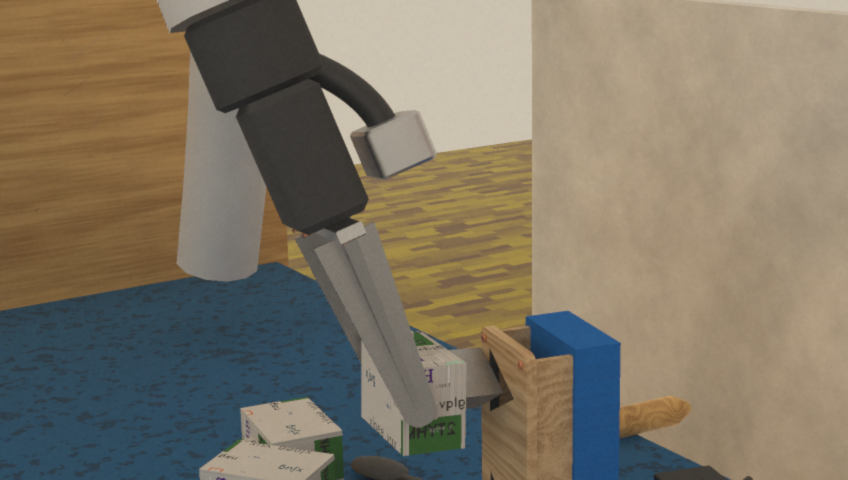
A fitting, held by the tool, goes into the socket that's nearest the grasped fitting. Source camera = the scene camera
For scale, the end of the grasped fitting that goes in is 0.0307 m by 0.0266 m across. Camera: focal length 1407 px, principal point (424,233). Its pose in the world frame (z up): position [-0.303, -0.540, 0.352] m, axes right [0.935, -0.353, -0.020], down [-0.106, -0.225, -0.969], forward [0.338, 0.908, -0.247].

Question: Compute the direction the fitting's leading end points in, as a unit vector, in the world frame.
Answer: [1.00, 0.01, -0.05]
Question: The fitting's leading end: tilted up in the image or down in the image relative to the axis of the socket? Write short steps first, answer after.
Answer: Leading end at (488,382)
50 mm back along its center line: (391,393)
If it were straight, that would be at (390,397)
The difference has a component of 4.3 px up in the image
At about 2.14 px/mm, that's 4.3 / 2.14 = 2.0 mm
Its back end leans asin(2.0 / 50) = 2° that way, so its leading end points down in the image
Final answer: down
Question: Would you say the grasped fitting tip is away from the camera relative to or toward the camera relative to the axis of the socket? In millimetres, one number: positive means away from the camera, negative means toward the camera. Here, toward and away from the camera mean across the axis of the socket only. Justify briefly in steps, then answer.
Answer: Leading end at (488,382), socket at (497,385)
Gap along the axis ≈ 1.9 mm
Pushed straight in, it lands at (492,381)
Its miss has a component of 4.6 px away from the camera
Scale that way ≈ 0.77 px/mm
Offset = 4.6 / 0.77 = 6.0 mm
Final answer: 6.0
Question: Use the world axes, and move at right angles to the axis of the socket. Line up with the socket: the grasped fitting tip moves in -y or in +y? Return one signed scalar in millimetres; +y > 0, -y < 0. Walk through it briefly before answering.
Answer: Move down in the image ≈ 2.3 mm, along [0.00, -0.38, -0.93]
Move away from the camera ≈ -5.9 mm, along [0.00, 0.93, -0.38]
y: 2.3 × -0.38 + -5.9 × 0.93 = -6.4 mm
Final answer: -6.4
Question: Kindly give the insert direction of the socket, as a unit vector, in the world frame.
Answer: [1.00, 0.00, 0.00]
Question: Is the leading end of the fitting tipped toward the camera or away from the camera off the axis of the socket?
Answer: away
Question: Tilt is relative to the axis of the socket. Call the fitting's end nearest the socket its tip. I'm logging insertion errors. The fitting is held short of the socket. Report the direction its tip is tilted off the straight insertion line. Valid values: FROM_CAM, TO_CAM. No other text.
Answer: FROM_CAM
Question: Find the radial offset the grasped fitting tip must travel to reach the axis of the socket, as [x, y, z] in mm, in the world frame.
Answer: [0.0, -6.3, 0.1]
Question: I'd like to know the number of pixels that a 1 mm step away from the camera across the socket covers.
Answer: 0.8
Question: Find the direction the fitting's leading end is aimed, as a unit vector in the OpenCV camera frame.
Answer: [0.93, -0.06, 0.36]
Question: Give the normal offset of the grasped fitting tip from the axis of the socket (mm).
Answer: 6.3 mm
